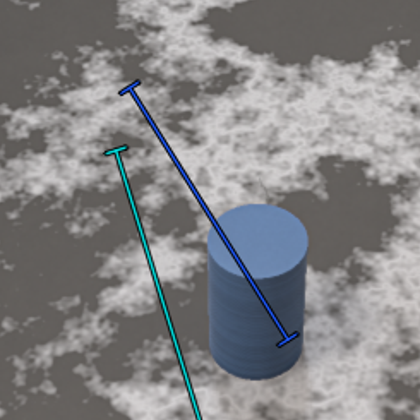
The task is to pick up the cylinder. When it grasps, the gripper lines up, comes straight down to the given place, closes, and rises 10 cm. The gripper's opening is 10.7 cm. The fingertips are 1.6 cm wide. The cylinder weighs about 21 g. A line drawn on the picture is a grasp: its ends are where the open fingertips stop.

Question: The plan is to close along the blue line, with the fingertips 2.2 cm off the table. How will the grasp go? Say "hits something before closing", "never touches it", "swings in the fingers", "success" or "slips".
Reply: success
